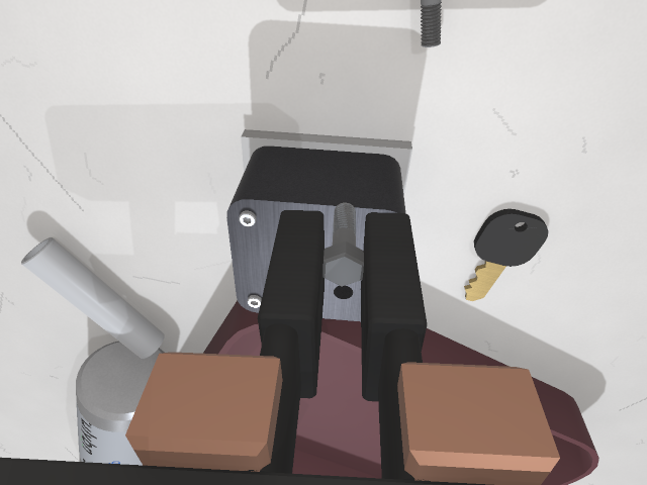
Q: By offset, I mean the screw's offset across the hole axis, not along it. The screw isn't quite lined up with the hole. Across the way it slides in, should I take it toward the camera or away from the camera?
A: away

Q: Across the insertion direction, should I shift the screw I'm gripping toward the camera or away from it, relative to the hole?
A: I should shift it away from the camera.

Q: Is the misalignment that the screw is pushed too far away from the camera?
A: No
